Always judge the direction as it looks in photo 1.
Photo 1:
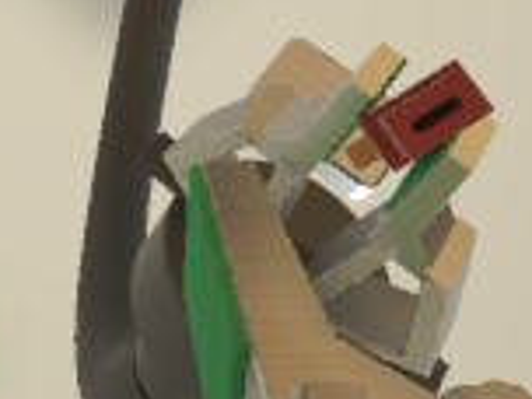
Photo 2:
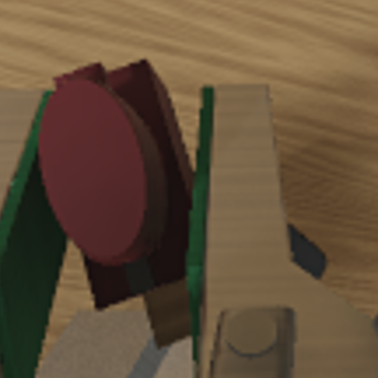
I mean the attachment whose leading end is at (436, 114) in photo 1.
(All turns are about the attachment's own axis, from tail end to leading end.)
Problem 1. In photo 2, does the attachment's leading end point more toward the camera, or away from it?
Away

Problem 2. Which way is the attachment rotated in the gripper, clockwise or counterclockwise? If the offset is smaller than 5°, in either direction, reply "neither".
Clockwise

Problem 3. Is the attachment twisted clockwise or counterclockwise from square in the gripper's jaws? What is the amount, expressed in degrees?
Clockwise, 18°
